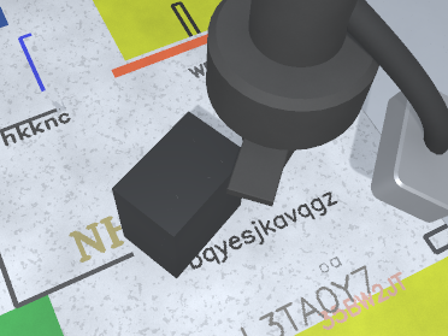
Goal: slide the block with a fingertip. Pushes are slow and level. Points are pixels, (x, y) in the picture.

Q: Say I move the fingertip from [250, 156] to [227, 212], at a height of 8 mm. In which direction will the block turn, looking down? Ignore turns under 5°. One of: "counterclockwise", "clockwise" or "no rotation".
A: clockwise

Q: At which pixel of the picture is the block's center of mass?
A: [182, 197]

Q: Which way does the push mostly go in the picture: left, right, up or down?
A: down
